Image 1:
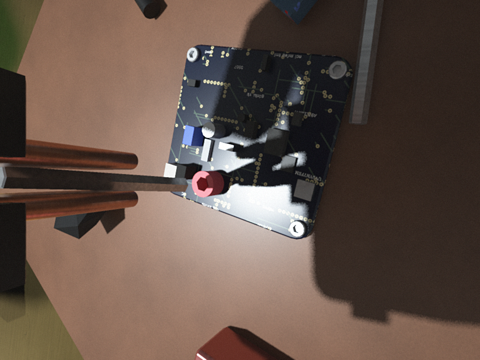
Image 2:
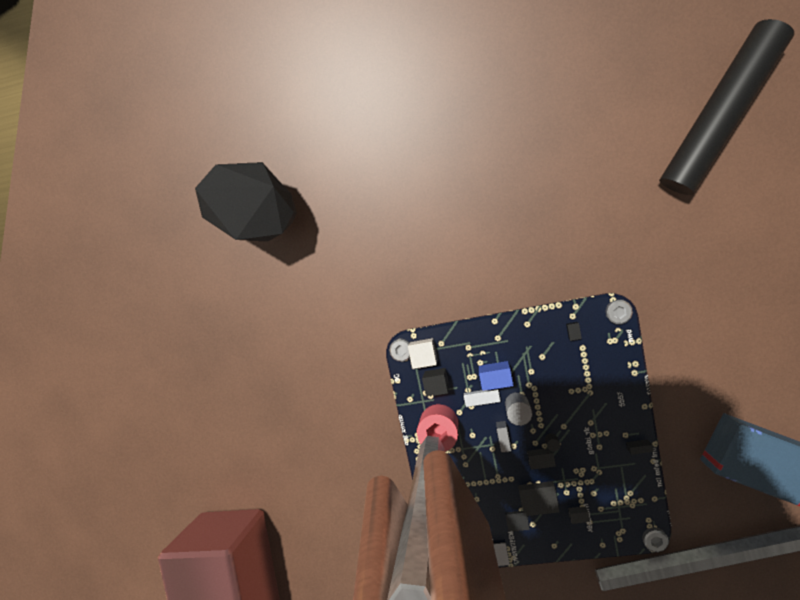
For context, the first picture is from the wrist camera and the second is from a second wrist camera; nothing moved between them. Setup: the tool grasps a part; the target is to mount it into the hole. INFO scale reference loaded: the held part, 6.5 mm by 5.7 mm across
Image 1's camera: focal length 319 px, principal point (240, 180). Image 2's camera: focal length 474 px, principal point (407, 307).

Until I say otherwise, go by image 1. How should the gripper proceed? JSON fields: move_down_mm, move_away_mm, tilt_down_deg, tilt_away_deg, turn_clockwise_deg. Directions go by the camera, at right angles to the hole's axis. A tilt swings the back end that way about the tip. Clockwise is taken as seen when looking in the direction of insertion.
{"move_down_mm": 0.4, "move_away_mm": -1.4, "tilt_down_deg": 5, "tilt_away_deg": -4, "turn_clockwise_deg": 15}
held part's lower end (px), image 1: (183, 185)
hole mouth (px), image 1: (202, 184)
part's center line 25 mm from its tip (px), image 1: (133, 182)
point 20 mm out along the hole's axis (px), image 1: (172, 187)
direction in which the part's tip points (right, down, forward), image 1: [0.55, 0.04, 0.83]
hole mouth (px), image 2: (437, 434)
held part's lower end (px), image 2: (432, 446)
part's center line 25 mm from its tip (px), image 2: (427, 483)
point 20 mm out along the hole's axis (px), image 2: (430, 465)
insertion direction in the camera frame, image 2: [0.14, -0.13, 0.98]
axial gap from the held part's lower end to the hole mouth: 12 mm
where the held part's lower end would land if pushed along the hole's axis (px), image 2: (435, 429)
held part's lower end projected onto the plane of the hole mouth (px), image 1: (199, 183)

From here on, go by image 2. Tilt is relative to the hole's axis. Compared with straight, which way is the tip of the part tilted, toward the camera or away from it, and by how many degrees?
Away from the camera, 6°

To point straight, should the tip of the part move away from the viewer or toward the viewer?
toward

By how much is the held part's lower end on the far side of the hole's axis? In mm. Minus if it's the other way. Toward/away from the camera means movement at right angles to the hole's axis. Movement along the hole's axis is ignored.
-1

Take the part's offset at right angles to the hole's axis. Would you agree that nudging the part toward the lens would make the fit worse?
Yes

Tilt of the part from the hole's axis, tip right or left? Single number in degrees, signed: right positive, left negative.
-1

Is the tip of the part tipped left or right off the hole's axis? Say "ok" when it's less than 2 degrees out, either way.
ok
